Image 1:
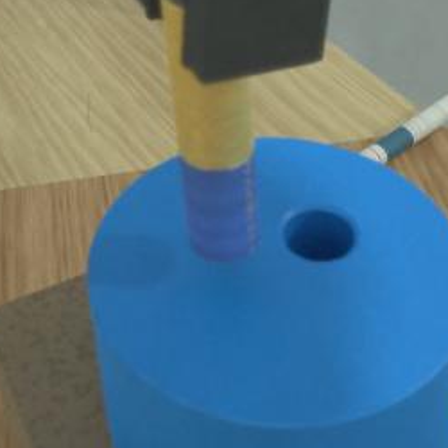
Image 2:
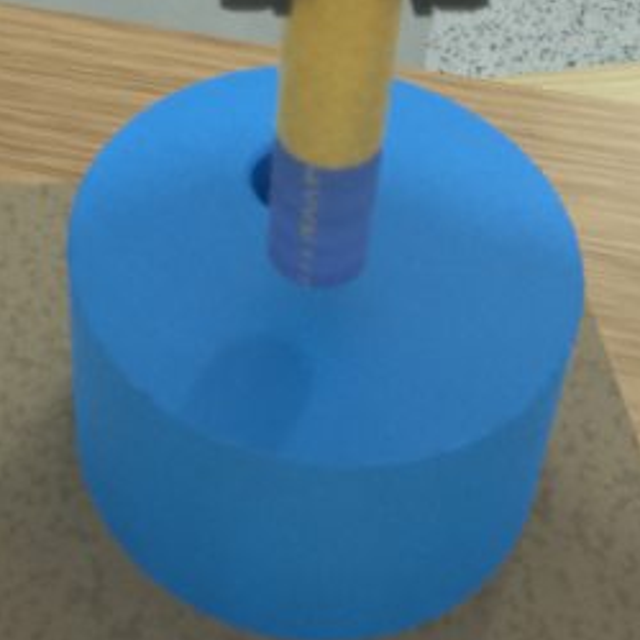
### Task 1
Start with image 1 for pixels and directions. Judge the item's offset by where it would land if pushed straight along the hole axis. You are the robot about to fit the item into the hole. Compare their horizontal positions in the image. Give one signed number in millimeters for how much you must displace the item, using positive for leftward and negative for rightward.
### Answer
-14.0 mm
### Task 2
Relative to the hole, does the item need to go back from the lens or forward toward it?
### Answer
Back from the lens, 7.4 mm.
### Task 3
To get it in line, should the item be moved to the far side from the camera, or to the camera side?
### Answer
To the far side from the camera, 7.4 mm.
